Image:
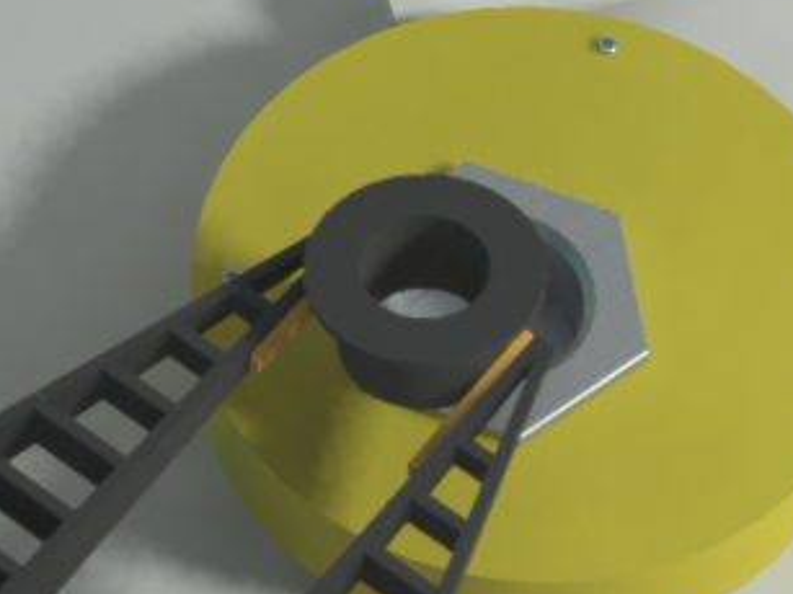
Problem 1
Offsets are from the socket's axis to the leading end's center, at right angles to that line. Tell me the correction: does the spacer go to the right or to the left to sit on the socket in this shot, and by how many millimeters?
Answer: To the right, 12 millimeters
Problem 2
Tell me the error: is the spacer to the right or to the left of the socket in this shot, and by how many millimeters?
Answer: To the left, 12 millimeters
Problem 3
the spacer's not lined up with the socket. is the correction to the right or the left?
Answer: to the right
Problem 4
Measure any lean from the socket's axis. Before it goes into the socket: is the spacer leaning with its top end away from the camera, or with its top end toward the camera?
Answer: away
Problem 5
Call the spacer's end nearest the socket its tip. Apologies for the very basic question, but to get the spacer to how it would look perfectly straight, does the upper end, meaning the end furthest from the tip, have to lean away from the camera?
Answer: No
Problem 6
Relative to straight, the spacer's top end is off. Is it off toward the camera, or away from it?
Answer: away
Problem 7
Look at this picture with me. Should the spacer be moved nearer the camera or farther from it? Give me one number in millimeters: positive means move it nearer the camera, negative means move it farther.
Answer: -19 mm
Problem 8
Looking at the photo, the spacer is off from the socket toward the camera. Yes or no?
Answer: Yes
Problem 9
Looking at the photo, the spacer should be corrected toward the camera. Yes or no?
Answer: No
